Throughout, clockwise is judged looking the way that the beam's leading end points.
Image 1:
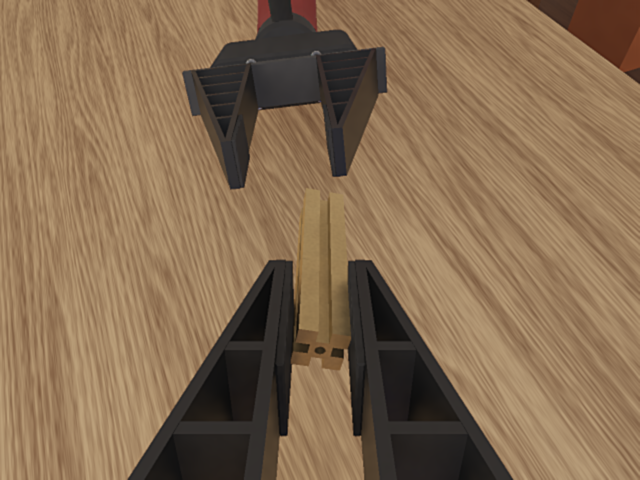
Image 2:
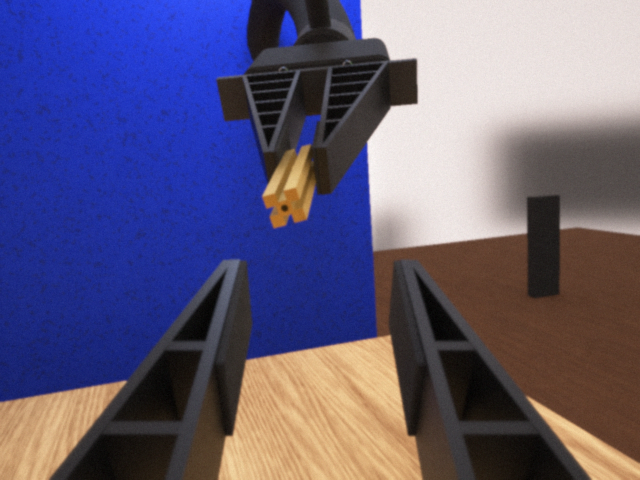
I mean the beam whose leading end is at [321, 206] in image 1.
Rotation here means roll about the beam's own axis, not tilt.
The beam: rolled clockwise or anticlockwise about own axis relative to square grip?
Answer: clockwise
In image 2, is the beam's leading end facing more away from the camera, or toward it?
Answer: toward
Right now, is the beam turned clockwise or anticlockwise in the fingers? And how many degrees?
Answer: 12° clockwise
